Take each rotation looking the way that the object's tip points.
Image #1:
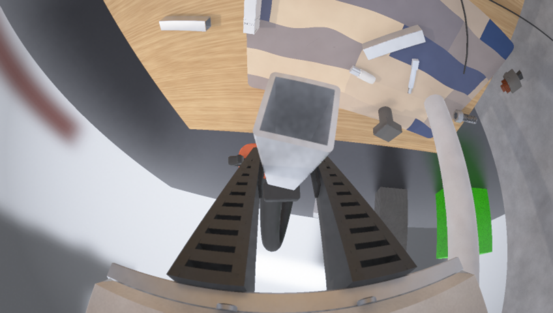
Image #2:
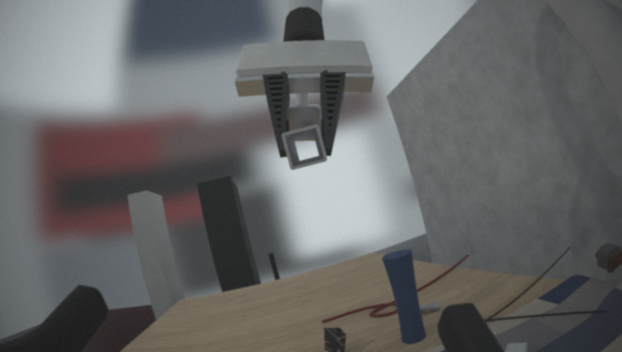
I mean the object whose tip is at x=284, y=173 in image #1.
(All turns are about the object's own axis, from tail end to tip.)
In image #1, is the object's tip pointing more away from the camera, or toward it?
Away
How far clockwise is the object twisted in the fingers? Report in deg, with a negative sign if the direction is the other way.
13
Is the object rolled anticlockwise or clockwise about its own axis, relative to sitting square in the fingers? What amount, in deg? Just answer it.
Clockwise, 13°
